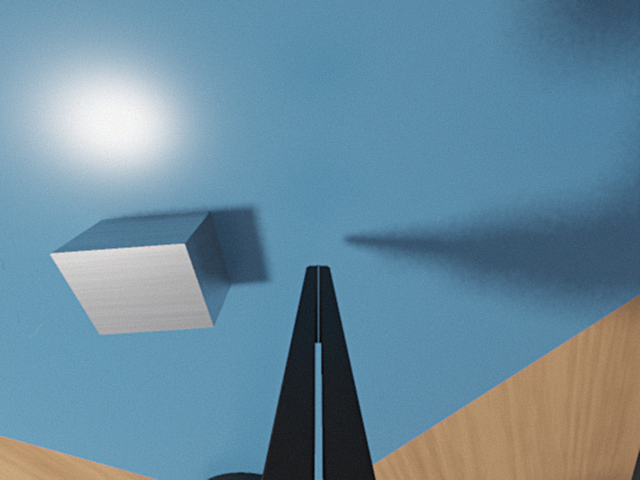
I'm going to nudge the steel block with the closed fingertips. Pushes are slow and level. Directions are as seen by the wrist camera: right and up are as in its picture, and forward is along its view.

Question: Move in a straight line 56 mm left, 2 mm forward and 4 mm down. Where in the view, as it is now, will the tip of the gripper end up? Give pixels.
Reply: (192, 277)

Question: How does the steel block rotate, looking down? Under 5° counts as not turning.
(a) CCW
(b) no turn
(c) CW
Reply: b

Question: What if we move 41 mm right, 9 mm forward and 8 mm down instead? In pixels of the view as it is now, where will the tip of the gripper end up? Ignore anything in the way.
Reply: (404, 284)

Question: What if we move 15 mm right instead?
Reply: (351, 268)

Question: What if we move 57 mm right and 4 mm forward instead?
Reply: (444, 267)
